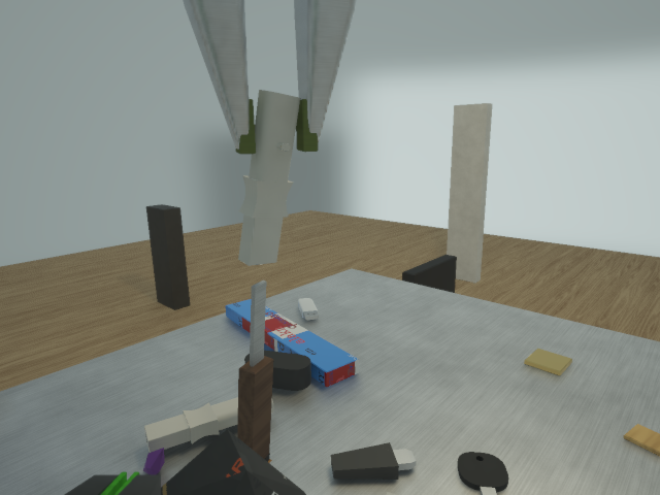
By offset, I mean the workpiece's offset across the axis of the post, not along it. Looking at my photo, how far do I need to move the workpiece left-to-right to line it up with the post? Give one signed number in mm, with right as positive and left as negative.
+1 mm

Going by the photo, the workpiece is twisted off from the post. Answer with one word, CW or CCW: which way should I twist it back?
CCW

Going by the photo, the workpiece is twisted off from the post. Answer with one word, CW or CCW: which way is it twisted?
CW

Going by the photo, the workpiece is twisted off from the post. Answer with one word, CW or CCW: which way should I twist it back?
CCW

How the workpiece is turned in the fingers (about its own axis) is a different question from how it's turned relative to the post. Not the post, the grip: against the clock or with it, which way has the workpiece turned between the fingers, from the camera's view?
against

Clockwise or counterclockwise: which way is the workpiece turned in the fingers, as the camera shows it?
counterclockwise

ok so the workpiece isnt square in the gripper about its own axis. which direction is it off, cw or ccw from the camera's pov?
ccw

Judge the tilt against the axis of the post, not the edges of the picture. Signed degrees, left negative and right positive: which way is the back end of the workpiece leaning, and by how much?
+5.6°

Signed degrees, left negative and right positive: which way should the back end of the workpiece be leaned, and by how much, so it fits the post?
-5.6°
